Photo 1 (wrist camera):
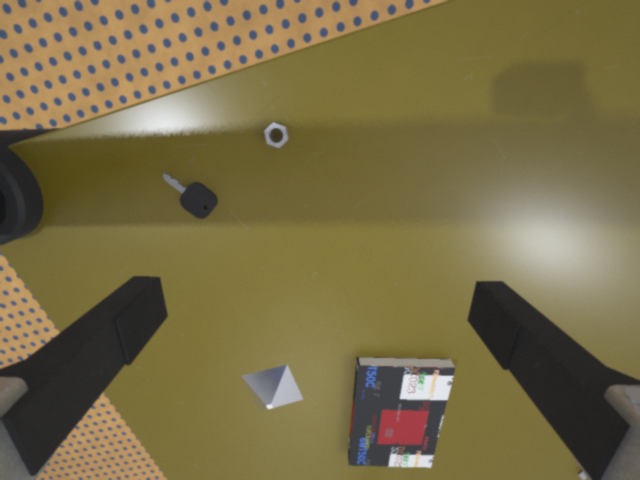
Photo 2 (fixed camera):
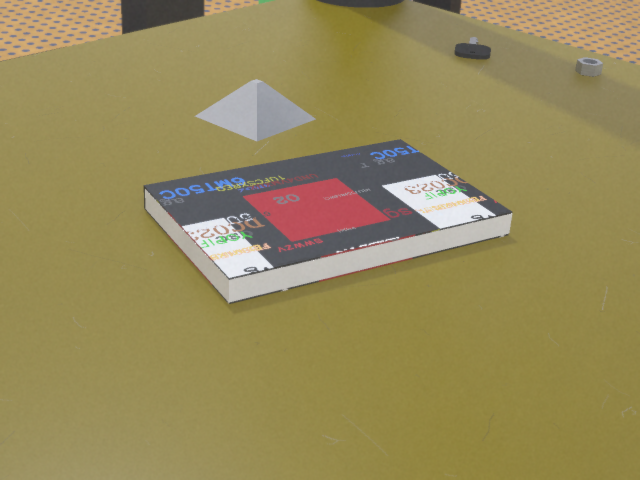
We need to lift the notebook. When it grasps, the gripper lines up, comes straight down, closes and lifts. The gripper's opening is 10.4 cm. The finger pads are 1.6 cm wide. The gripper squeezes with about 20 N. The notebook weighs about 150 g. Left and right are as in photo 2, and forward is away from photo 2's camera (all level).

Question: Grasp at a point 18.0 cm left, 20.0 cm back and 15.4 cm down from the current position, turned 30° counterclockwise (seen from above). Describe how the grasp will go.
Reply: A finger hits the notebook on the way in.
